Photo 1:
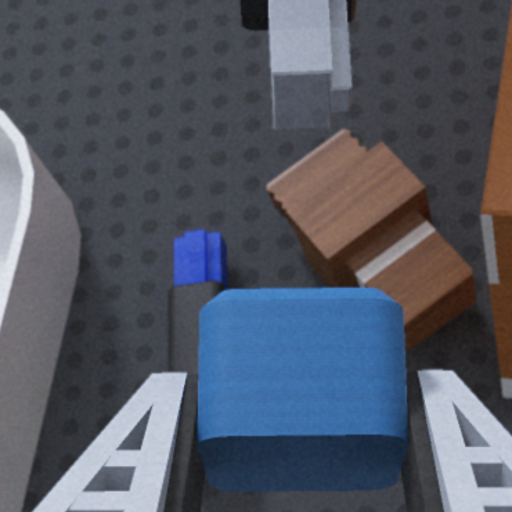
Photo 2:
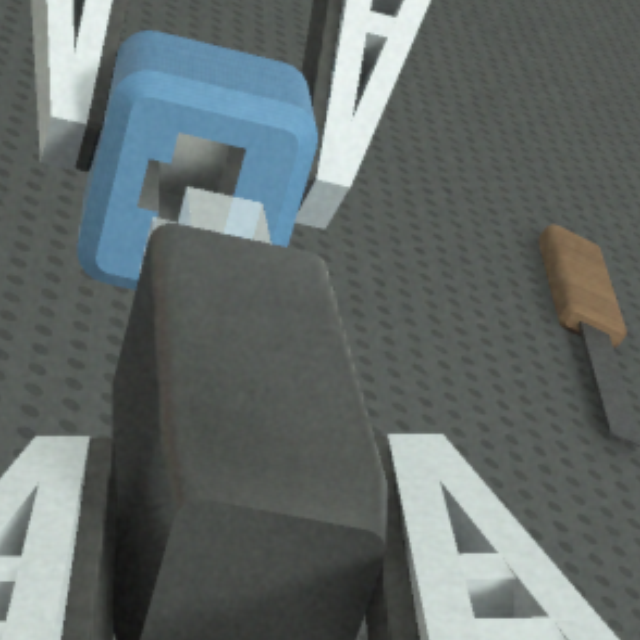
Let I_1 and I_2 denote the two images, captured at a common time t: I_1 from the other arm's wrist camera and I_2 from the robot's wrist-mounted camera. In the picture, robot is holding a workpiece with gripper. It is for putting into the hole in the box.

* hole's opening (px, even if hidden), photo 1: (301, 320)
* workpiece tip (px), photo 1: (301, 102)
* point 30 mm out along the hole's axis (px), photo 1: (298, 81)
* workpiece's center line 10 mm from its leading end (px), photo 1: (298, 26)
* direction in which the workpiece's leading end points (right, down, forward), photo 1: [0.04, 0.95, -0.30]
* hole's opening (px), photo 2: (198, 196)
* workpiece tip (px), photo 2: (208, 255)
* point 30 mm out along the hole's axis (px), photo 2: (201, 322)
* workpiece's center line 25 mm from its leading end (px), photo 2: (225, 385)
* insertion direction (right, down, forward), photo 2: [-0.03, -0.49, 0.87]
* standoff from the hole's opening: 24.6 mm
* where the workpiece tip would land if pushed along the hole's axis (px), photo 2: (204, 158)
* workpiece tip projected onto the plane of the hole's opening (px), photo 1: (304, 306)

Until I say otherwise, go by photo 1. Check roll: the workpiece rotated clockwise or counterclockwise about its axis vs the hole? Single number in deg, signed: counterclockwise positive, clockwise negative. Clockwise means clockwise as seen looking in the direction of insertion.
0

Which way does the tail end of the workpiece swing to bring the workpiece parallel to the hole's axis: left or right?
right

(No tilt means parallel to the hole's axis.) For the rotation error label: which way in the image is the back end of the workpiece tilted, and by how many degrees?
Left, 2°

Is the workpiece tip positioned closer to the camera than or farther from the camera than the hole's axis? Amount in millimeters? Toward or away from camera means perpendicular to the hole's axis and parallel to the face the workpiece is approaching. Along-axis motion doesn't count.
3.9 mm closer

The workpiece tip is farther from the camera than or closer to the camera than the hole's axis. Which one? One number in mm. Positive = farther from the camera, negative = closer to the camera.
-3.9

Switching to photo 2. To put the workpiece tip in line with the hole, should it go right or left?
left

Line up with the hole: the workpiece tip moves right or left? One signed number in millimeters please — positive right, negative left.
-0.8

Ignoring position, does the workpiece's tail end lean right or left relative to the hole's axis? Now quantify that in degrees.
2° right

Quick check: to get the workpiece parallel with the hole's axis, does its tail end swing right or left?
left
